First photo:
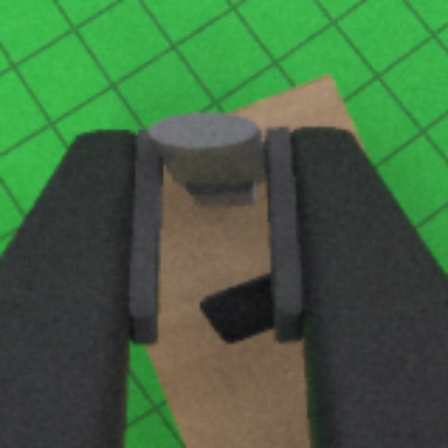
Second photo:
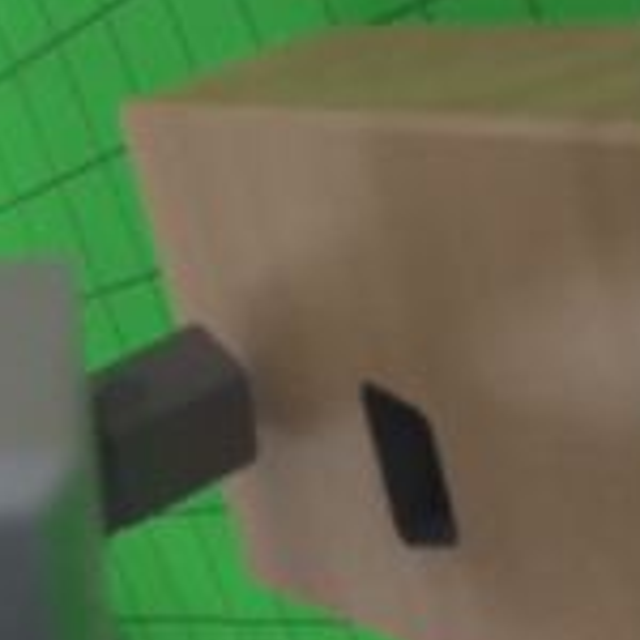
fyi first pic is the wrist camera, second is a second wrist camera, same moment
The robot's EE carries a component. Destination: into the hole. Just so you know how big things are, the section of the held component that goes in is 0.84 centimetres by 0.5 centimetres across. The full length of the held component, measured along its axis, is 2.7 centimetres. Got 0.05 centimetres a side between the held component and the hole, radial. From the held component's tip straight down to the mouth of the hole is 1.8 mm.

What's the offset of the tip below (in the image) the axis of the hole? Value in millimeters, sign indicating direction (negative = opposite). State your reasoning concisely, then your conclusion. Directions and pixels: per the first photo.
Tip at (225, 184), hole at (247, 309)
Gap along the axis ≈ 1.8 mm
Pushed straight in, it lands at (225, 187)
Its miss has a component of 122.2 px up in the image
Scale that way ≈ 8.88 px/mm
Offset = 122.2 / 8.88 = 13.8 mm
Answer: -13.8
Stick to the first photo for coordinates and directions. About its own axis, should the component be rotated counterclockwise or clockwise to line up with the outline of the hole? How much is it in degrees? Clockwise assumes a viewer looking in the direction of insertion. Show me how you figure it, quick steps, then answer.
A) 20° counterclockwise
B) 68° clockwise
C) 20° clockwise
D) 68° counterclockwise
Across its tip, its midline runs from (187, 185) to (263, 183)
Matched to the hole, that would run from (189, 198) to (260, 170)
So it's rolled about 20° clockwise
Answer: A
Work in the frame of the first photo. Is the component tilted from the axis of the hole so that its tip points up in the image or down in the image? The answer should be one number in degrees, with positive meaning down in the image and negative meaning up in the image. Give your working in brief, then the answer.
Tip at (225, 184)
20 mm back along its center line: (209, 146)
If it were straight, that would be at (223, 143)
The difference has a component of 2.3 px down in the image
At about 10.32 px/mm, that's 2.3 / 10.32 = 0.2 mm
Its tail end leans asin(0.2 / 20) = 1° that way, so its tip points up in the image
Answer: -1
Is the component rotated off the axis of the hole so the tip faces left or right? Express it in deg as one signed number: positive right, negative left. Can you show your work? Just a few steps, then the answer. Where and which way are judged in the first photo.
Tip at (225, 184)
20 mm back along its center line: (209, 146)
If it were straight, that would be at (223, 143)
The difference has a component of 14.0 px left
At about 10.91 px/mm, that's 14.0 / 10.91 = 1.3 mm
Its tail end leans asin(1.3 / 20) = 4° that way, so its tip points right
Answer: 4
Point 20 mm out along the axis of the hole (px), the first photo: (250, 290)
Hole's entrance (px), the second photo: (410, 471)
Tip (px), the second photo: (228, 397)
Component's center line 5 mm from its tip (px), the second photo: (153, 436)
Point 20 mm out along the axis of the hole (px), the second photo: (69, 633)
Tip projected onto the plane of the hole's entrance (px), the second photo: (256, 384)
